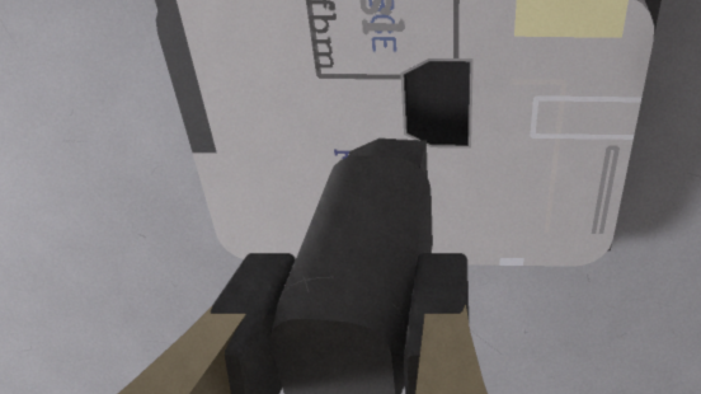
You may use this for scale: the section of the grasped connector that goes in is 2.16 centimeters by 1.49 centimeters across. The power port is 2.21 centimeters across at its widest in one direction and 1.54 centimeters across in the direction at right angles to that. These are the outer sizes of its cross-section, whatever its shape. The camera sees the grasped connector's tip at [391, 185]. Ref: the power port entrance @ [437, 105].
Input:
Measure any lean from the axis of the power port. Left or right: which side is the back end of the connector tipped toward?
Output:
Left
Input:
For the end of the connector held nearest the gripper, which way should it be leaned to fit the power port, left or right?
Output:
right
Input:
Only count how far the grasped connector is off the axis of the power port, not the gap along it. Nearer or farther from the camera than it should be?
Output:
nearer
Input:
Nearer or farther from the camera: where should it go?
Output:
farther
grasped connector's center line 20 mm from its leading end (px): [372, 250]
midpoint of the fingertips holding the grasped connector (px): [359, 296]
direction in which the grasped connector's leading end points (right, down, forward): [0.10, -0.71, 0.70]
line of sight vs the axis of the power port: 29°
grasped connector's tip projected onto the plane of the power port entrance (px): [403, 90]
